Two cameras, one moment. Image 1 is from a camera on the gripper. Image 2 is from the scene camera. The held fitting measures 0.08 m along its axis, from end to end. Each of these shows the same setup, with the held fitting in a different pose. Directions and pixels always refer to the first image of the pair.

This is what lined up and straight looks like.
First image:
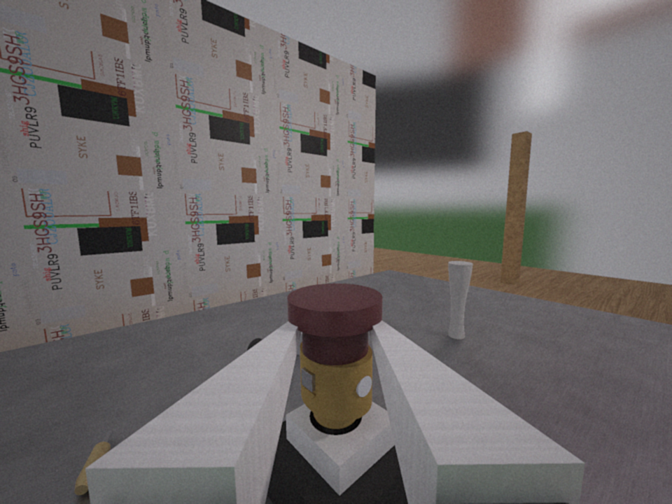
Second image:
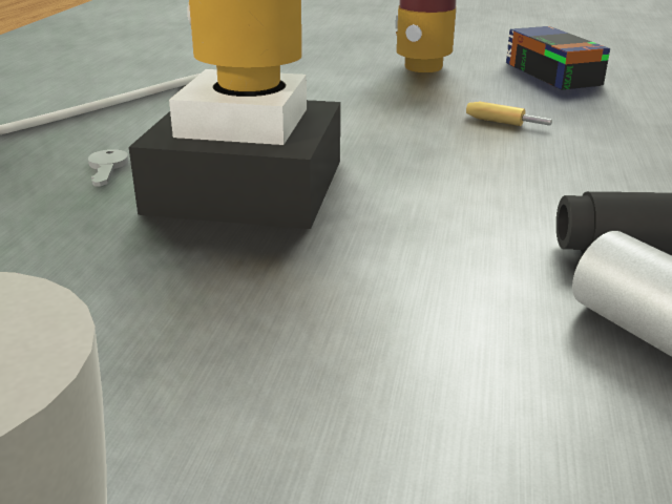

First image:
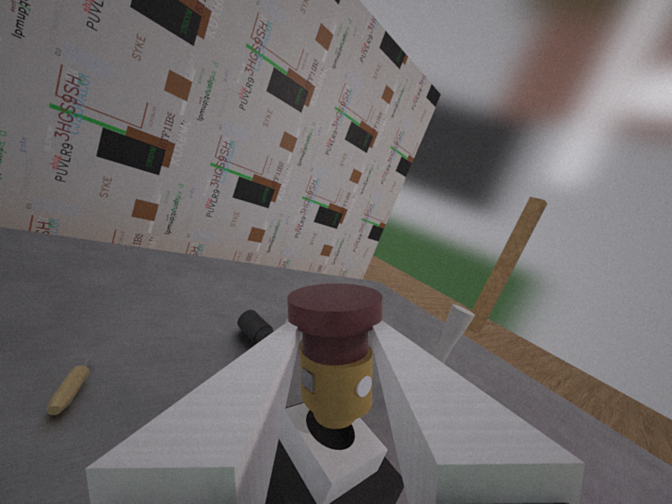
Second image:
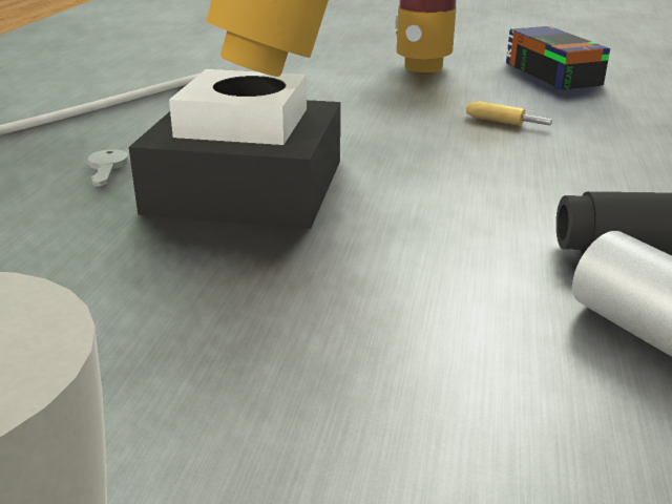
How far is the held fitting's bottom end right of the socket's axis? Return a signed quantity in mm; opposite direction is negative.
-0.5
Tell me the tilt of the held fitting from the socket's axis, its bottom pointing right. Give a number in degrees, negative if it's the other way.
21.5

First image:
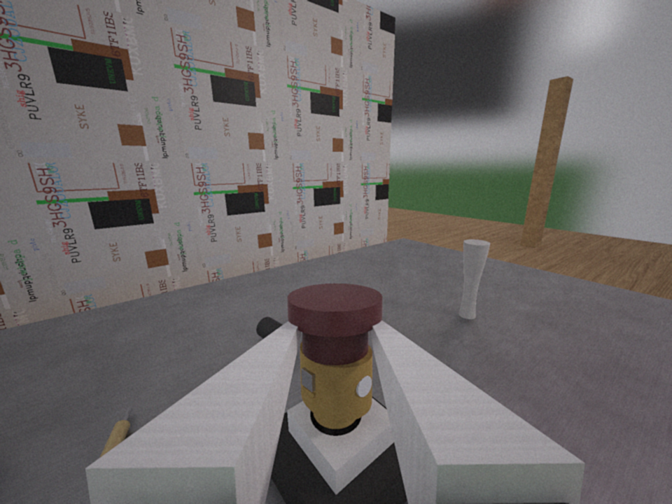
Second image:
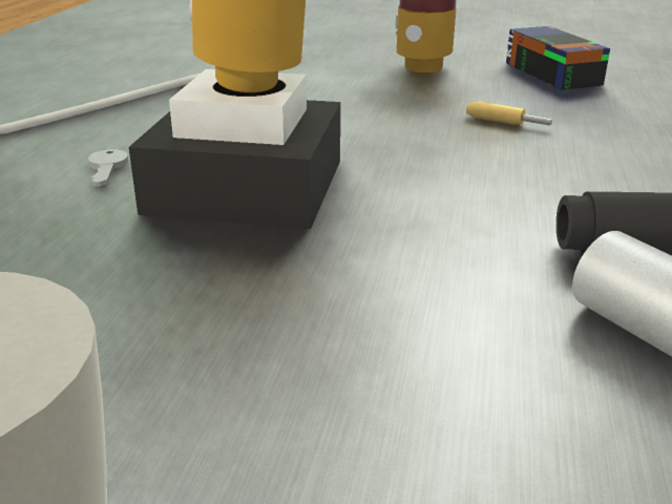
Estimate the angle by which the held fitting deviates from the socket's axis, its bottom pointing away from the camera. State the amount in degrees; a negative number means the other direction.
-8.3
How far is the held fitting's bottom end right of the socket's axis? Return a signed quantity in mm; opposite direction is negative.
-0.1
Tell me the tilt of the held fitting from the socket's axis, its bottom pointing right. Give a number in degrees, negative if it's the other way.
-0.5
